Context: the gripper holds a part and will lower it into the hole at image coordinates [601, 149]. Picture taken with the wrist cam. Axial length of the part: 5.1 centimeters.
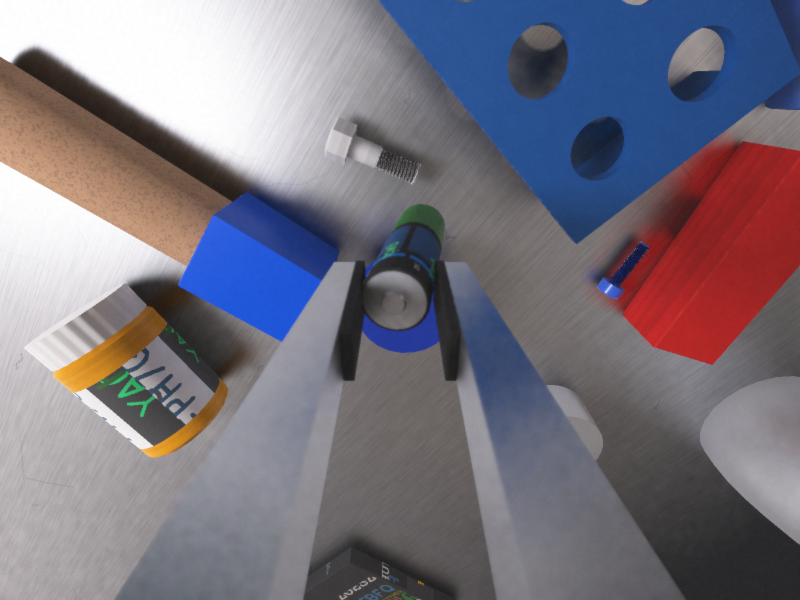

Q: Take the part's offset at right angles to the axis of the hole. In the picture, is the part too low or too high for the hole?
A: It's too low in the picture.
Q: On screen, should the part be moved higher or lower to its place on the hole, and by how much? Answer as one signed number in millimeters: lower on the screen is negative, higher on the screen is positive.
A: +22 mm
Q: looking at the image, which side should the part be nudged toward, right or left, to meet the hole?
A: right
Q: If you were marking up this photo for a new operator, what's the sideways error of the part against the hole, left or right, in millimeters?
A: Left, 50 mm
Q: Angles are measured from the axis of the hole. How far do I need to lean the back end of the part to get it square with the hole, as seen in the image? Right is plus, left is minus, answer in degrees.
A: 9°
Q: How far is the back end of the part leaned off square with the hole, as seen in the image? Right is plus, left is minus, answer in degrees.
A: -9°
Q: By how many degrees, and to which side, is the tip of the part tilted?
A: 9° to the right
